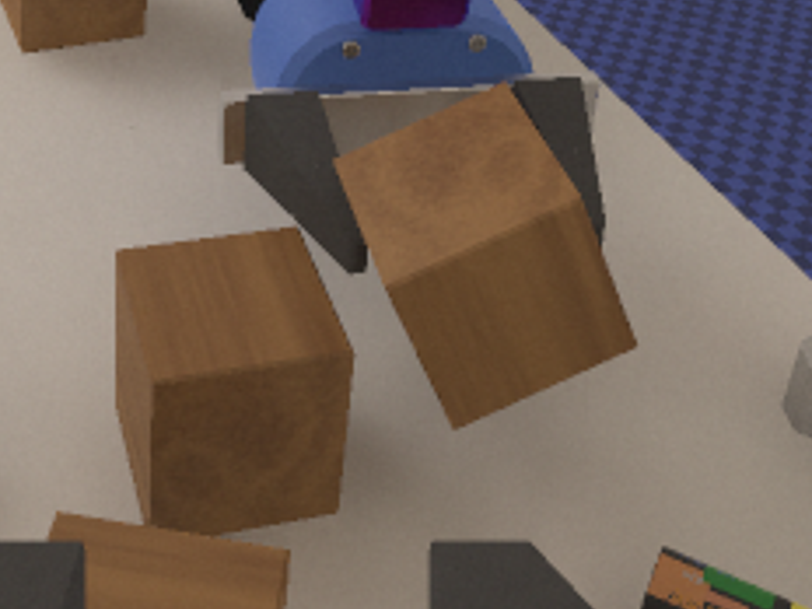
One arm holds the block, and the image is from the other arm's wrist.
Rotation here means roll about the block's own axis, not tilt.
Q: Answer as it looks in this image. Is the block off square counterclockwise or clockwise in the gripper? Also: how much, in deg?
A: counterclockwise, 24.9°
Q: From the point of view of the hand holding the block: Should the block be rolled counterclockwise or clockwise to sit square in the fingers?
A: counterclockwise
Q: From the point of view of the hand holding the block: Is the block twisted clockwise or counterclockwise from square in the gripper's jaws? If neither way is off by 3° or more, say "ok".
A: clockwise
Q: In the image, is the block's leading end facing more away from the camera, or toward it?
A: toward
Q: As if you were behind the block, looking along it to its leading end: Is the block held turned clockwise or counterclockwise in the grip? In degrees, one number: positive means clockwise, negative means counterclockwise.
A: 24.9
